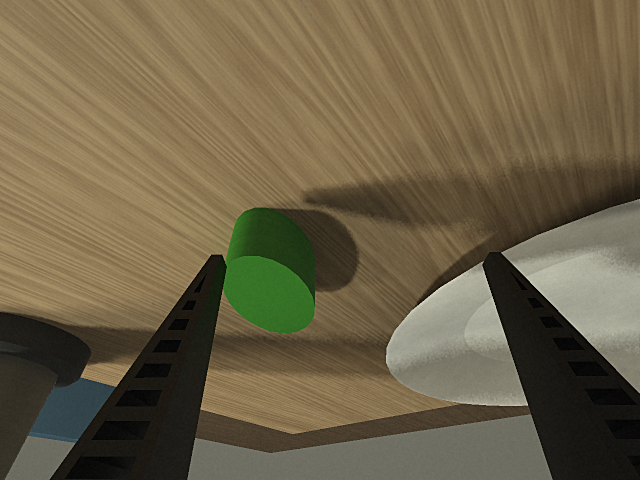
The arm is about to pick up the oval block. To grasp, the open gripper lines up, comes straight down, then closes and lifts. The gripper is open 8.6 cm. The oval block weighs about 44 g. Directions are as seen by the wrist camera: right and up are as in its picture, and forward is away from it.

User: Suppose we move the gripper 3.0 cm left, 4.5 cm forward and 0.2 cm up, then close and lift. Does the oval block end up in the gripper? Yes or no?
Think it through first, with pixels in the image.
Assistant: Open fingertips: (189, 249) and (372, 247)
Their height above the table: 0.3 cm
Way in: clear.
The fingers overlap it by 2.3 cm from their tips.
Width at the pads: 3.7 cm
Once gripped, the pads press on it head-on.
Weight: about 44 g
Center of mass: (273, 276), 0.8 cm horizontally from the middle of where it's gripped
The pads can hold that.
Answer: Yes

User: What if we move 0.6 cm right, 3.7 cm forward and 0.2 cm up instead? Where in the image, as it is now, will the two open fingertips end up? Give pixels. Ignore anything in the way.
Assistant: (263, 250) and (456, 249)

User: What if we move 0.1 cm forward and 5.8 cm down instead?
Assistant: (225, 433) and (483, 433)

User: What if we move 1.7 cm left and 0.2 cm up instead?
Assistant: (174, 253) and (435, 251)

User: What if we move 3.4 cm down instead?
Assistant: (223, 364) and (484, 363)

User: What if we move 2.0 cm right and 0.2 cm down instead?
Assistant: (284, 267) and (546, 265)

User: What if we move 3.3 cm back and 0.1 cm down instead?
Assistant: (180, 275) and (561, 272)

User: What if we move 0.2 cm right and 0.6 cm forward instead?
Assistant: (235, 259) and (482, 257)
